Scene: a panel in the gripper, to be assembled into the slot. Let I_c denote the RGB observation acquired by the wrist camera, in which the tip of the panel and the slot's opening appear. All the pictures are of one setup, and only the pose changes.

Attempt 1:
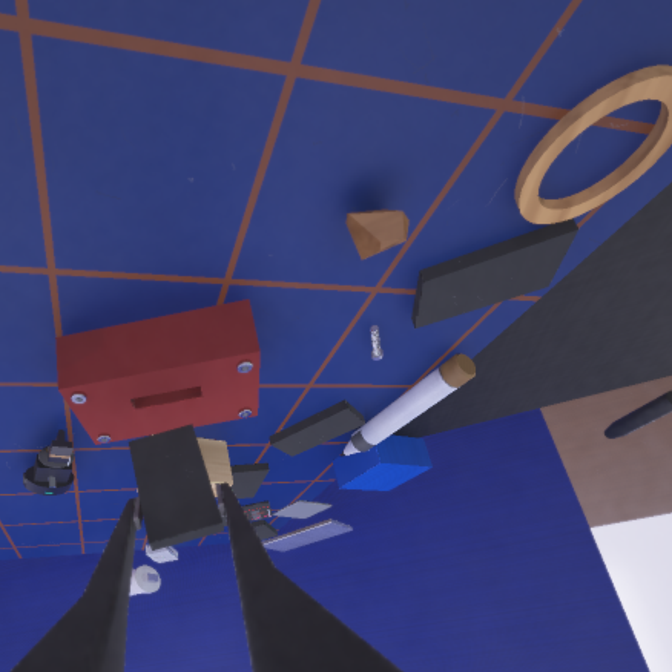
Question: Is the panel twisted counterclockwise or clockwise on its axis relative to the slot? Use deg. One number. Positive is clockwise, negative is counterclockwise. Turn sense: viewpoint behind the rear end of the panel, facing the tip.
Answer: 0

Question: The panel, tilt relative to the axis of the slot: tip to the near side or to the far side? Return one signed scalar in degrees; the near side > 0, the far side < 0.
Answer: -15

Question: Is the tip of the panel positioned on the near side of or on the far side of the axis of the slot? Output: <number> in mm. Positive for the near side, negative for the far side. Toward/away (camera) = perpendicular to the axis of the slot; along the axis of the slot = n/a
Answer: -4.4

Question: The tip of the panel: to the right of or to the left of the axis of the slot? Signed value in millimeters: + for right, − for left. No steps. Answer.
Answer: -3.9

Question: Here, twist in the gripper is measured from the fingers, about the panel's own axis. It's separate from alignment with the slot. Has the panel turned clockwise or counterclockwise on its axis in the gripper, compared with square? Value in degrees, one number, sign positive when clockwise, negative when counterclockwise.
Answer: -1

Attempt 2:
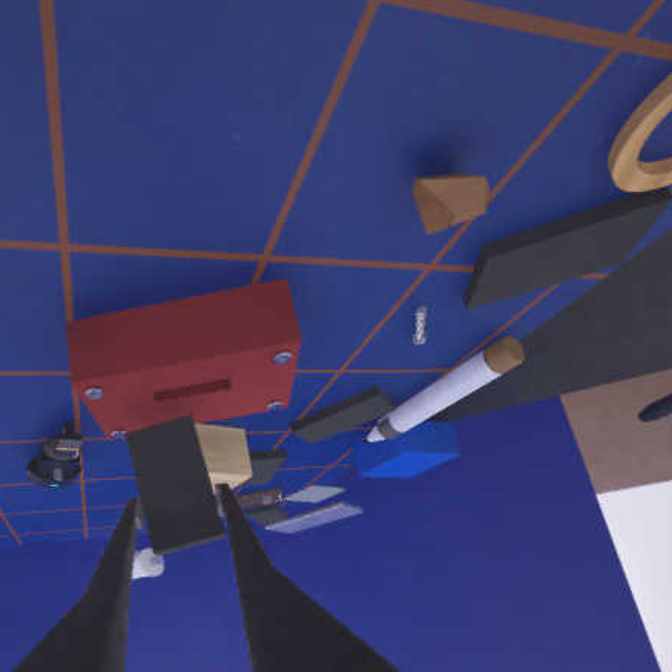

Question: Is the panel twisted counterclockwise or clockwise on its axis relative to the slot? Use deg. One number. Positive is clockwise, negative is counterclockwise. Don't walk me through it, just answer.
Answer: 0

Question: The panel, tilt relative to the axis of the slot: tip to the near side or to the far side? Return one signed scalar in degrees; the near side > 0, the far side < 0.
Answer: -3

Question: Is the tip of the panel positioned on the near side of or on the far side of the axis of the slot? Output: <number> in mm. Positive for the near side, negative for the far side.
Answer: -12.6

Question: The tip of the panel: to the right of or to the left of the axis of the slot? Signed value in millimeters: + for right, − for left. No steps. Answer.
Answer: -12.9

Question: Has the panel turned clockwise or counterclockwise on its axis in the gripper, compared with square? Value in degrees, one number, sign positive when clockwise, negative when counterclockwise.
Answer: 0
